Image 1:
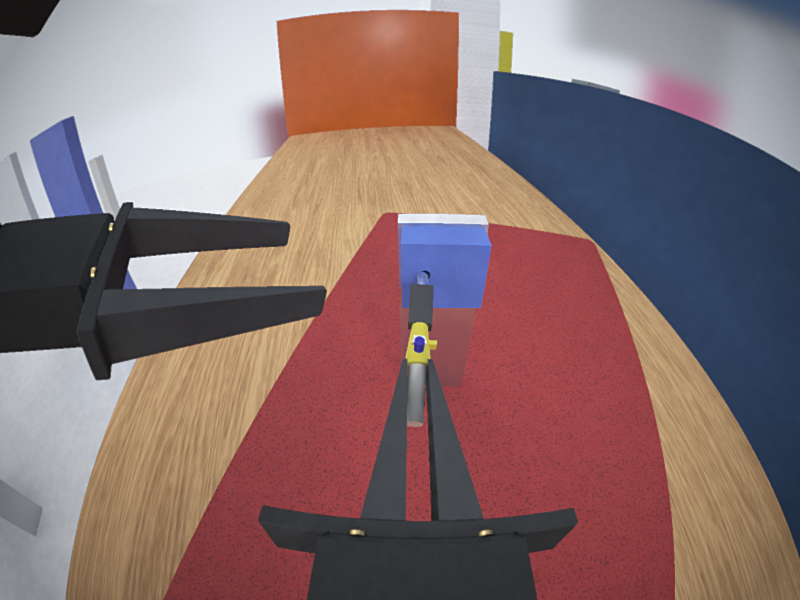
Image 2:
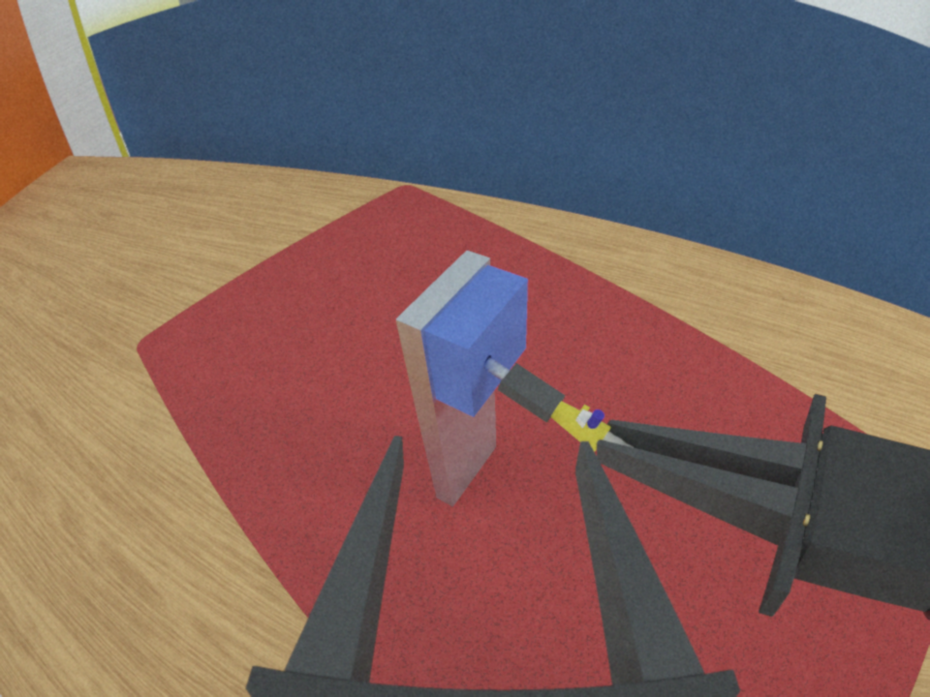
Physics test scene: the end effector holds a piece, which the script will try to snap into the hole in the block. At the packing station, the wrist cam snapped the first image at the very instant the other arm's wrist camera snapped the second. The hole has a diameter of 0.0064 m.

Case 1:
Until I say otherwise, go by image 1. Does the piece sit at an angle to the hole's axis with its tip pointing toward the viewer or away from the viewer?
Toward

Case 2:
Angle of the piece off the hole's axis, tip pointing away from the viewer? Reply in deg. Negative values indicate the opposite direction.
-12

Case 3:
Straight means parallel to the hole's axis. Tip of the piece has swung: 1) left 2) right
2

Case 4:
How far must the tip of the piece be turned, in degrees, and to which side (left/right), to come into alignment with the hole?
4 degrees, left

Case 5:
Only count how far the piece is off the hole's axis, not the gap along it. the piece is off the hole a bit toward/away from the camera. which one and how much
toward, 1 mm

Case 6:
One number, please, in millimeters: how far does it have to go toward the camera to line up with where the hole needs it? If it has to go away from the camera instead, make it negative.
-1 mm

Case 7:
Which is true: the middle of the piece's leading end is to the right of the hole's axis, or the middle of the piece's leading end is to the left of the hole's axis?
Left

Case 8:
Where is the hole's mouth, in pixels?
[425, 275]

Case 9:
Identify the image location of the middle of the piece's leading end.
[422, 274]

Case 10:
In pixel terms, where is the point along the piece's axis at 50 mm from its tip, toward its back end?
[418, 352]

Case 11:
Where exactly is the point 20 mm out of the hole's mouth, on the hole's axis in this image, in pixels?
[426, 297]

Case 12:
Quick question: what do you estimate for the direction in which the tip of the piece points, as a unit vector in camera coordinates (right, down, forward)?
[0.08, -0.79, 0.61]

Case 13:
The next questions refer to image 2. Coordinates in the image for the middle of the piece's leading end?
[487, 363]

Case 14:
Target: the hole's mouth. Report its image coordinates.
[487, 361]

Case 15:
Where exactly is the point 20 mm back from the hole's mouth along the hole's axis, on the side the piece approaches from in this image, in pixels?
[528, 379]

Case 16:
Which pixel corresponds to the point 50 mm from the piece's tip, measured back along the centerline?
[586, 429]

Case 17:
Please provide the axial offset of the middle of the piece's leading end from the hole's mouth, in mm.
1 mm

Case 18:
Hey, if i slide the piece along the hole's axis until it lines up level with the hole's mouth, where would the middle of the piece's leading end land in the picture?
[485, 362]

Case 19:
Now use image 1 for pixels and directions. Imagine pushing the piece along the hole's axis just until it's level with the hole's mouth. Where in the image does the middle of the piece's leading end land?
[422, 273]

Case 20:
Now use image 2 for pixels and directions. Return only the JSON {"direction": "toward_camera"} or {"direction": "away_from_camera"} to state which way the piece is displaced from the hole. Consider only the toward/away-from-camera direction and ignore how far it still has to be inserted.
{"direction": "toward_camera"}

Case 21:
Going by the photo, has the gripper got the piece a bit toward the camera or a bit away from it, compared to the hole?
A bit toward the camera, 2 mm.

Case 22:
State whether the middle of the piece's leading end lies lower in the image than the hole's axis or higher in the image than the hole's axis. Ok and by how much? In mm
Lower, 1 mm
